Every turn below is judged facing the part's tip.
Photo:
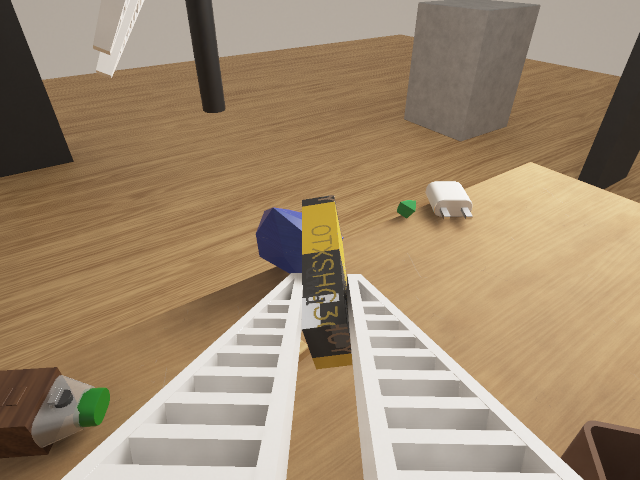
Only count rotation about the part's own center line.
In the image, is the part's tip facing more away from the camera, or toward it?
Away

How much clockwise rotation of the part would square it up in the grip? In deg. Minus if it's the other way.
-10

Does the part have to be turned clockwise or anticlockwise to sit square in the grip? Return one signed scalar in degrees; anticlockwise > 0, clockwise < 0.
10
